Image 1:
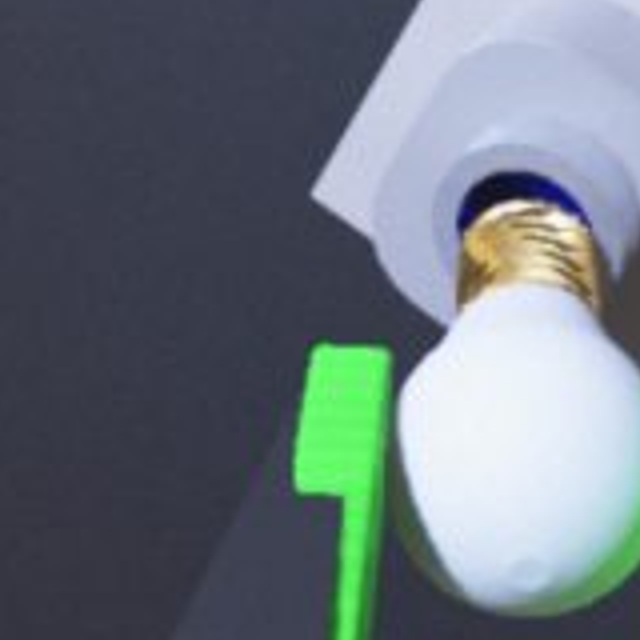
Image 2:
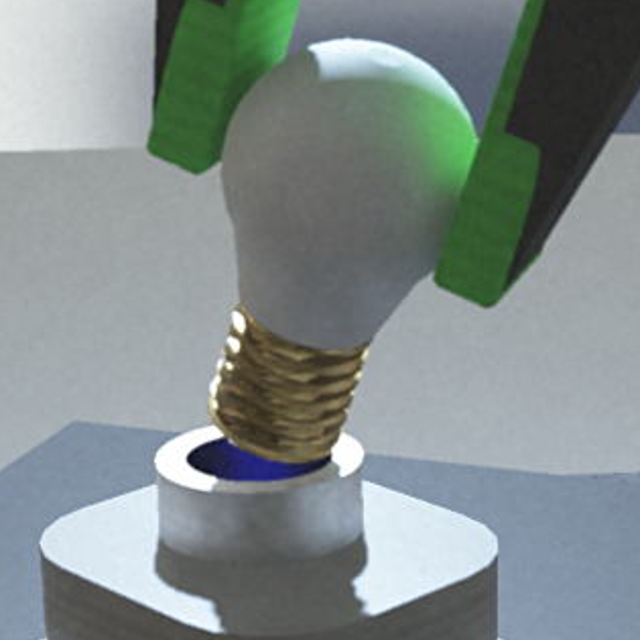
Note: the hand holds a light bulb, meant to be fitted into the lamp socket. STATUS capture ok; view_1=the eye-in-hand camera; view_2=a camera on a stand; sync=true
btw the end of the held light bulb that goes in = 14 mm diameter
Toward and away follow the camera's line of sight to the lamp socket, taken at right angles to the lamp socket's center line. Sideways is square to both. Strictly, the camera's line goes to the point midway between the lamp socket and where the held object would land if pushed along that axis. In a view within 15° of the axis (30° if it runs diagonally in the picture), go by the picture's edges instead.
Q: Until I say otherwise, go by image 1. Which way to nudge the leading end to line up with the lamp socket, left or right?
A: left
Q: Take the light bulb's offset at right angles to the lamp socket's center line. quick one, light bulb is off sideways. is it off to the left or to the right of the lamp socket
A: to the right
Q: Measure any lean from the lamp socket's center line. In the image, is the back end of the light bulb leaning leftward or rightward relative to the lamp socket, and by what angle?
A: Rightward, 21°
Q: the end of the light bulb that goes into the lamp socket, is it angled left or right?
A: left
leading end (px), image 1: [527, 254]
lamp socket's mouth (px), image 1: [524, 236]
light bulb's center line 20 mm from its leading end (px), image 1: [528, 388]
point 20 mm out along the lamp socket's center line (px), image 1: [449, 331]
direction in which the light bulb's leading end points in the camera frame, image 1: [-0.02, -0.50, 0.87]
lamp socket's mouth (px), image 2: [259, 456]
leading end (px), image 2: [272, 425]
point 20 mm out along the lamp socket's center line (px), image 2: [253, 263]
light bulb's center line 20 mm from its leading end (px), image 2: [324, 255]
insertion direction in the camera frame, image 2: [0.02, 0.96, 0.28]
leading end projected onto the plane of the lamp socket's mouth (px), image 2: [273, 457]
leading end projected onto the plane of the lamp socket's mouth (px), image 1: [538, 239]
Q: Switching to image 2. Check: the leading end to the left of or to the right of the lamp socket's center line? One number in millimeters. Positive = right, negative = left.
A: 1.4
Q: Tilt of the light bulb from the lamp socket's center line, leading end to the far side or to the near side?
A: far side
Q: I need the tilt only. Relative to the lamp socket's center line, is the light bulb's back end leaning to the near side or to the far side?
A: near side
